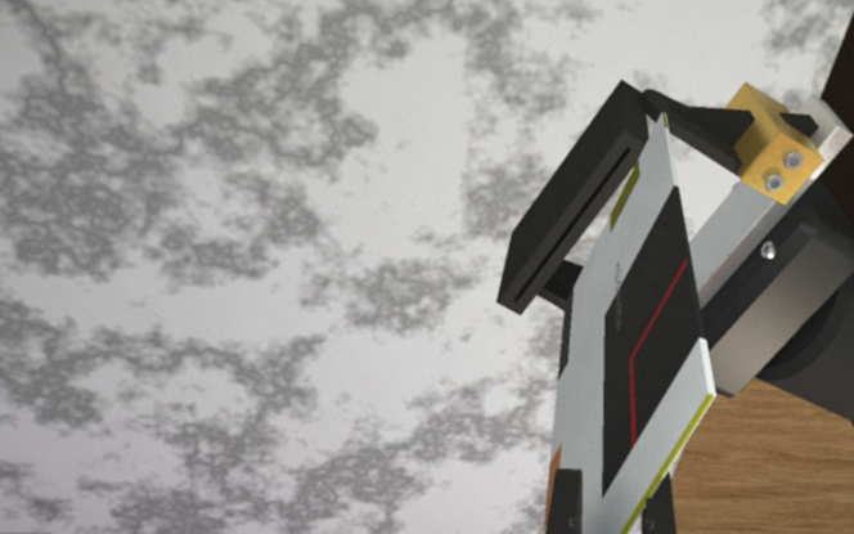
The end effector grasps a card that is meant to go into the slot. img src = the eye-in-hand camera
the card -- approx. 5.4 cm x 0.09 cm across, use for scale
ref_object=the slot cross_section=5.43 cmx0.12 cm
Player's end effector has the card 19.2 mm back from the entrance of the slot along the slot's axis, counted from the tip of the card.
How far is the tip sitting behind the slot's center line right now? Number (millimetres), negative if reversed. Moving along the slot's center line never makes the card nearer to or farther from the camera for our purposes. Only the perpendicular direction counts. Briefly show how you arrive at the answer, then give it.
Tip at (612, 214), slot at (569, 228)
Gap along the axis ≈ 19.2 mm
Pushed straight in, it lands at (612, 176)
Its miss has a component of 53.7 px toward the viewer
Scale that way ≈ 3.5 px/mm
Offset = 53.7 / 3.5 = 15.3 mm
So: -15.3
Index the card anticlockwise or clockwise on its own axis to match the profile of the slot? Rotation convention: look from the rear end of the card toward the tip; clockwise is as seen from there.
Clockwise
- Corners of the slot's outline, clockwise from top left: (624, 150), (628, 152), (518, 299), (514, 297)
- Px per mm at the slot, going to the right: 3.9
